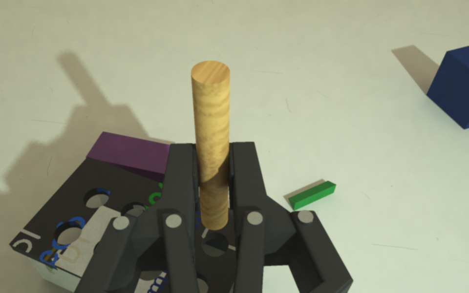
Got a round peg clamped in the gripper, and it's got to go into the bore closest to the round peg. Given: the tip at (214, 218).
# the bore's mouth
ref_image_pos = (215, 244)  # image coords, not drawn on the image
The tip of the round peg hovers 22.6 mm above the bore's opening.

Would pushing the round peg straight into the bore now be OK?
Yes. It's lined up and straight, so push it straight in.
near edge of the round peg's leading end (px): (214, 230)
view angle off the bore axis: 30°
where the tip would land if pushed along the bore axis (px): (215, 245)
